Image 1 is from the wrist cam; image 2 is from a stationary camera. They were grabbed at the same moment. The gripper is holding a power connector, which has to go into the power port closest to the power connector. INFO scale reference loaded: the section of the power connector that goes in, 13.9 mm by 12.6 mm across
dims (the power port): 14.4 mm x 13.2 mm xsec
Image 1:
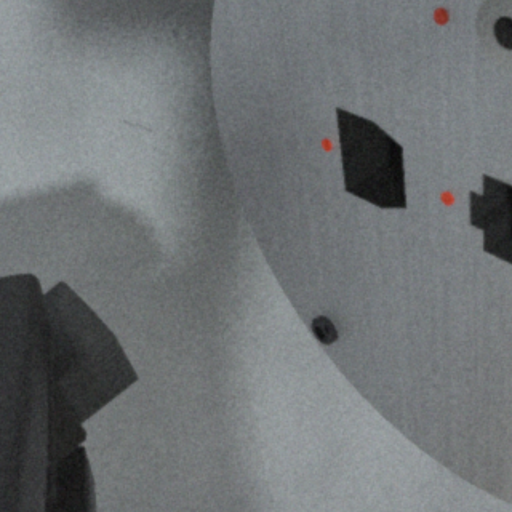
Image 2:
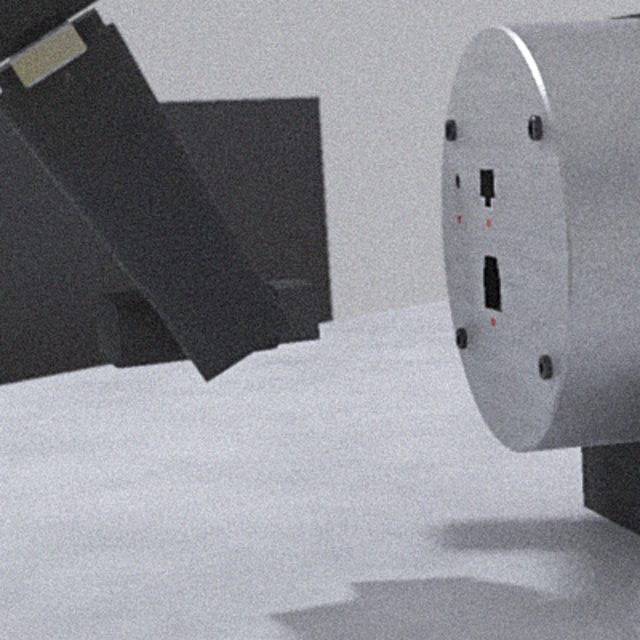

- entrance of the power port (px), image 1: (371, 163)
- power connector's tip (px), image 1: (103, 333)
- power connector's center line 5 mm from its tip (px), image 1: (75, 355)
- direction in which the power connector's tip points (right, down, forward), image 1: [0.78, -0.62, 0.05]
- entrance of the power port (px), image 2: (491, 283)
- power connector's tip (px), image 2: (308, 307)
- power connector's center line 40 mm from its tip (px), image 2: (143, 327)
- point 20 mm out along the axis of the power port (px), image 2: (412, 289)
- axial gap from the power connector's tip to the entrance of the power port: 46 mm
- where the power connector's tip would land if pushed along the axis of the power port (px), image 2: (495, 293)
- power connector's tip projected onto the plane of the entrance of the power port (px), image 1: (362, 175)
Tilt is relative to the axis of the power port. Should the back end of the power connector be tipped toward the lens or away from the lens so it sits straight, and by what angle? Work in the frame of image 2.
Away from the lens, 10°
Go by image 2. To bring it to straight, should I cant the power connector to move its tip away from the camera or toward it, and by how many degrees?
Tip toward the camera, 10°
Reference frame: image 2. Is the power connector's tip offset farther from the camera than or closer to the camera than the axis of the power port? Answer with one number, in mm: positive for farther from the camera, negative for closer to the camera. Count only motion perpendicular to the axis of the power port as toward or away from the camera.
-3
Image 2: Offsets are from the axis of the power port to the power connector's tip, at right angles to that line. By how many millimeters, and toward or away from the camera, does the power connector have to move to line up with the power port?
3 mm away from the camera.
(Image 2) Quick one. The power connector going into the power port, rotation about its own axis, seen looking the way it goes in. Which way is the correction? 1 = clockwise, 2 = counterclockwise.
2
